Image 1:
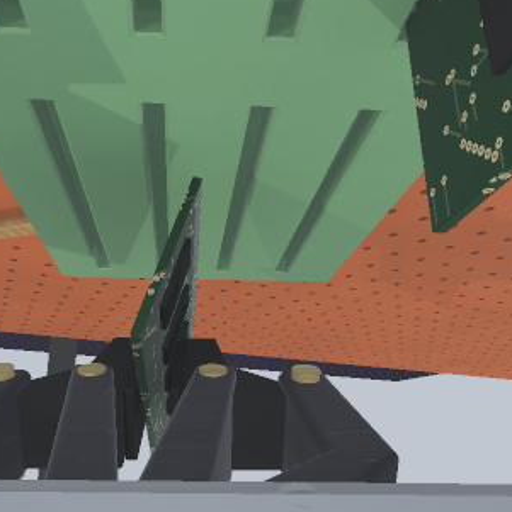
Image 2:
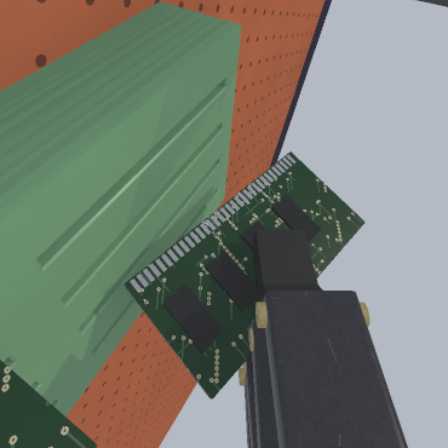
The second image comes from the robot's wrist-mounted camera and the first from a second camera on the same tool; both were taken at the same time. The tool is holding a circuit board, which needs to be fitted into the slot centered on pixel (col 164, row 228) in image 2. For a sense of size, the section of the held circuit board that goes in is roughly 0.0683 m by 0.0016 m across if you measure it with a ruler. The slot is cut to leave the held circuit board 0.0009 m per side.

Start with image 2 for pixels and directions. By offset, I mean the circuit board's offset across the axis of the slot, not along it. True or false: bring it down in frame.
True
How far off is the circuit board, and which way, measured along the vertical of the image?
13 mm toward the top
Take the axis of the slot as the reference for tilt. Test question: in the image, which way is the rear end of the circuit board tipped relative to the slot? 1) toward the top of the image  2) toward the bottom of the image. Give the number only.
2
